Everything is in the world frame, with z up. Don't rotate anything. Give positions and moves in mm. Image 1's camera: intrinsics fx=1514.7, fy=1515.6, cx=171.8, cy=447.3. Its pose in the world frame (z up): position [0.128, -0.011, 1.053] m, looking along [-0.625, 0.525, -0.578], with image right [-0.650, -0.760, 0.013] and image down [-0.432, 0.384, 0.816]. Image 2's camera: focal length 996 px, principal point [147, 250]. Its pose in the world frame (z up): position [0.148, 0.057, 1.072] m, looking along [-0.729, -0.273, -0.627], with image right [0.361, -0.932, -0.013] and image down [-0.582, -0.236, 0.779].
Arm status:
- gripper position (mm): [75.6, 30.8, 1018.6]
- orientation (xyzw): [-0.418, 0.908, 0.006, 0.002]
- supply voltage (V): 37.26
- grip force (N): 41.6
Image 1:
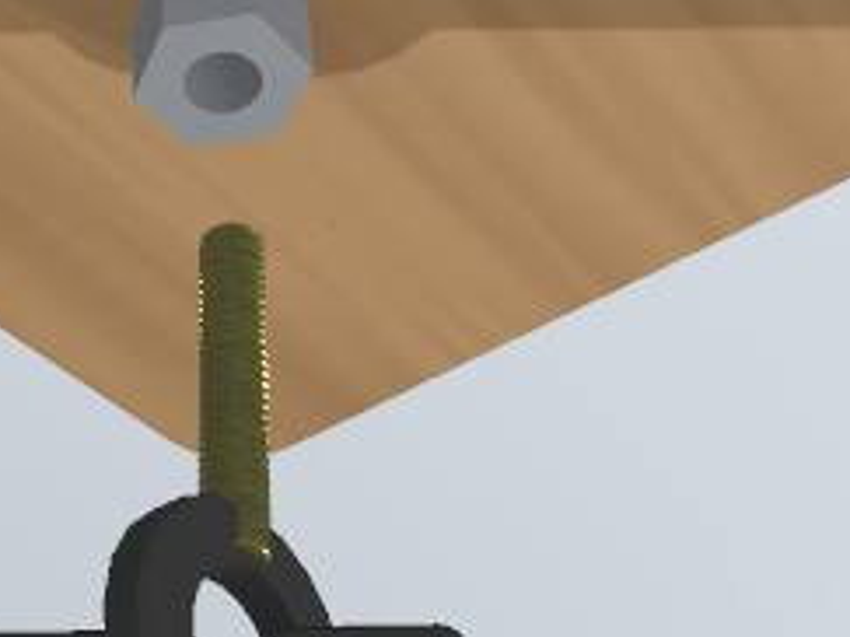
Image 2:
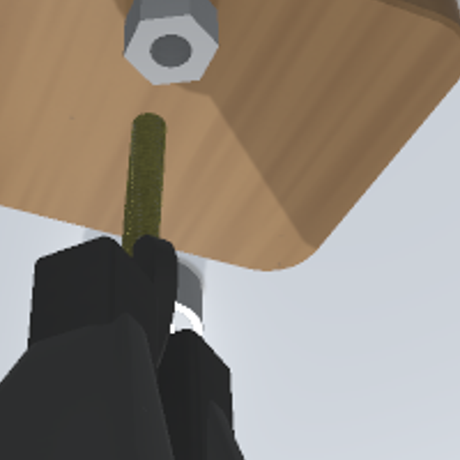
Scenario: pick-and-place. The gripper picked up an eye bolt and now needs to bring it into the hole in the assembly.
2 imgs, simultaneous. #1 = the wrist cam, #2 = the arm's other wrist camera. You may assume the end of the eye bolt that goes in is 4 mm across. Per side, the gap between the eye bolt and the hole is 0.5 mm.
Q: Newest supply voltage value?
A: 37.26 V
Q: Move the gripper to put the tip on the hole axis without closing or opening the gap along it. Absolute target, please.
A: [78.0, 29.1, 1018.6]
